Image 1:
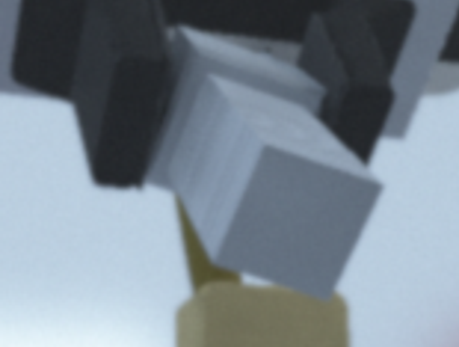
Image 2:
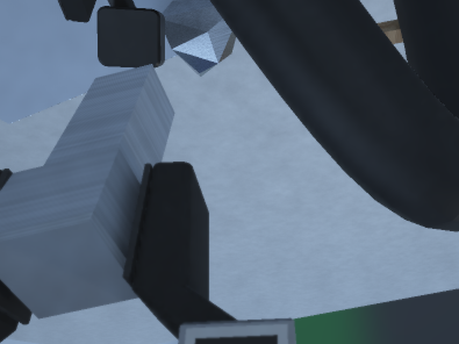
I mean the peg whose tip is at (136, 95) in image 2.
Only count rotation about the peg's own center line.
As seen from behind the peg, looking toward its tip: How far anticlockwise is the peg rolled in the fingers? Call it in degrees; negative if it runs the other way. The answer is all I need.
12
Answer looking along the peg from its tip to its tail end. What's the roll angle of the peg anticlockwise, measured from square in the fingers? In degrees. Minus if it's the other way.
-12
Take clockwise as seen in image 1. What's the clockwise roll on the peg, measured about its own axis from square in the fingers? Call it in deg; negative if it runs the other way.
12
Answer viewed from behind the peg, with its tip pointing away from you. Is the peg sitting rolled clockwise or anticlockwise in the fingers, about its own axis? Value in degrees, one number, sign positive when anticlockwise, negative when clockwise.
12
